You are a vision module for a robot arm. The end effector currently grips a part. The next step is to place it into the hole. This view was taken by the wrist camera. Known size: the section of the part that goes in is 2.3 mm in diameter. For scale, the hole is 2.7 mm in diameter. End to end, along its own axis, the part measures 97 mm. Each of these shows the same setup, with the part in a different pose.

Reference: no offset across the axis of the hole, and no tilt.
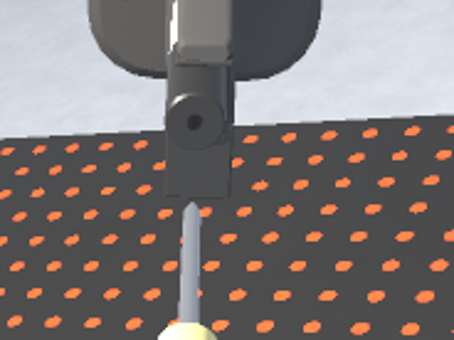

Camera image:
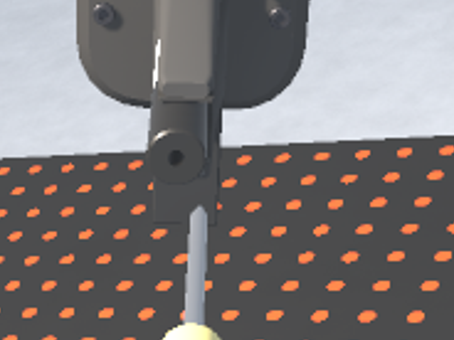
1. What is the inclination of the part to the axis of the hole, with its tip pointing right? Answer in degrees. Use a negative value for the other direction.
1
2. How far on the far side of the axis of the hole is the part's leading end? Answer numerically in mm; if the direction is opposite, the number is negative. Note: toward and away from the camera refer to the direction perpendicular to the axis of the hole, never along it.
-5.9
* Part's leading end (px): (199, 206)
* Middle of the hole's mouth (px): (176, 158)
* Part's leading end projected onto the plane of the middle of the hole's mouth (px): (201, 122)
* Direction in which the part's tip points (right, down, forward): [0.07, -0.57, 0.82]

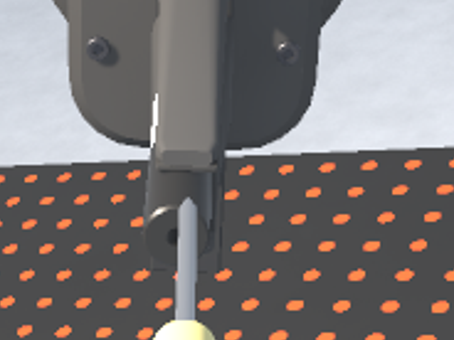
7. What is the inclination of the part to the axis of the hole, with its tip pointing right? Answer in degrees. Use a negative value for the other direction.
0
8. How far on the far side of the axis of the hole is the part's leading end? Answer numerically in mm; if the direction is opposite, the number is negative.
-6.0
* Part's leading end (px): (188, 198)
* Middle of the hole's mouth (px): (176, 237)
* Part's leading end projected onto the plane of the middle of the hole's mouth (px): (188, 197)
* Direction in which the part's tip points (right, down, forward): [0.05, -0.58, 0.81]

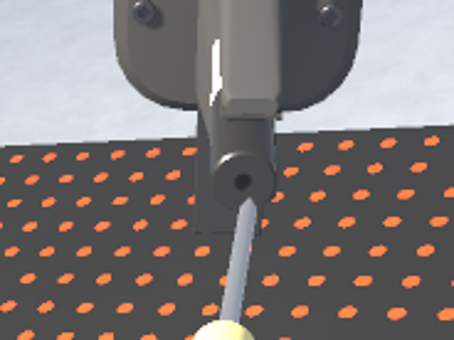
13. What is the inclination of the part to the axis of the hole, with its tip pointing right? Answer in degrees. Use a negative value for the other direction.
5
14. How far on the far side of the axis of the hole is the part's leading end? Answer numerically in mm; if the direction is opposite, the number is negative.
-2.2
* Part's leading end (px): (250, 199)
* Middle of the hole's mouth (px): (243, 182)
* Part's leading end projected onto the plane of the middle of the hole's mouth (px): (249, 168)
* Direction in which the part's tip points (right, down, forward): [0.15, -0.58, 0.80]

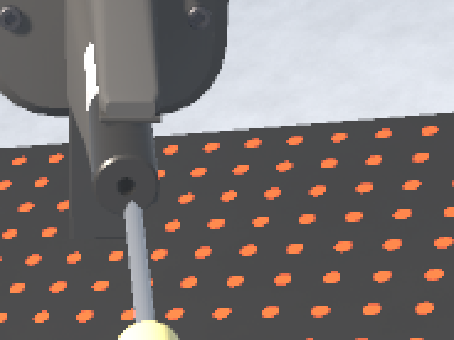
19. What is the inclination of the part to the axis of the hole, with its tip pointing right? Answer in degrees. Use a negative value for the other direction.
0
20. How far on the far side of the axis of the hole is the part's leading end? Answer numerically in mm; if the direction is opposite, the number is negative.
-1.0
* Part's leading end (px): (131, 201)
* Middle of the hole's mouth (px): (126, 186)
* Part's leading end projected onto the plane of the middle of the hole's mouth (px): (129, 179)
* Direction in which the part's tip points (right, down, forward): [-0.04, -0.58, 0.82]
